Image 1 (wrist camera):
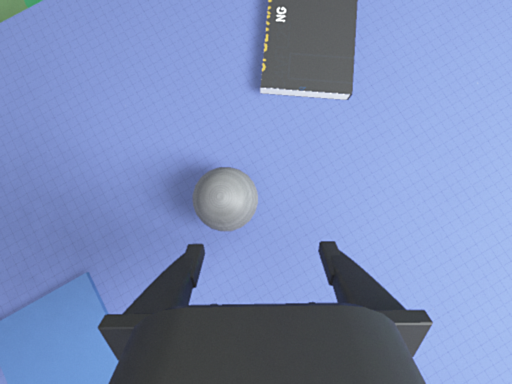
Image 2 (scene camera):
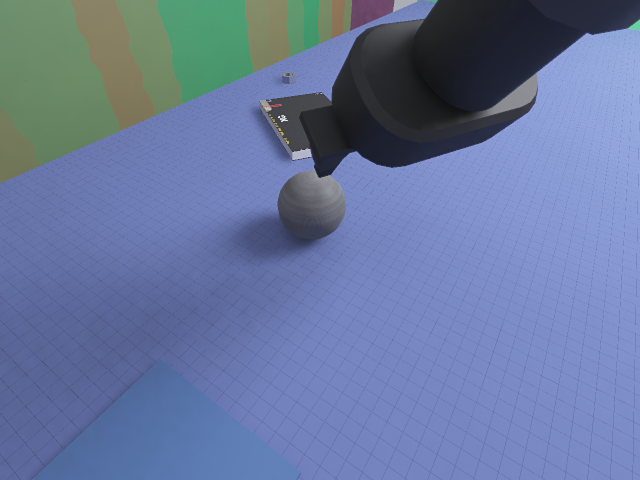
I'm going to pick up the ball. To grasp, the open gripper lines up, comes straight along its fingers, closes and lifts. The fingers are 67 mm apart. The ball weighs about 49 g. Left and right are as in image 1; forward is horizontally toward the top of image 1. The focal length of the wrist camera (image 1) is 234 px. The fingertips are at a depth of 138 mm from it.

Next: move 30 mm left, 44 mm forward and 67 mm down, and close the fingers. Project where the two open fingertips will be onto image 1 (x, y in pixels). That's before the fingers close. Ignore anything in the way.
(189, 188) and (264, 186)

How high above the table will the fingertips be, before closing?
14 mm

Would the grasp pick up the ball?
Yes
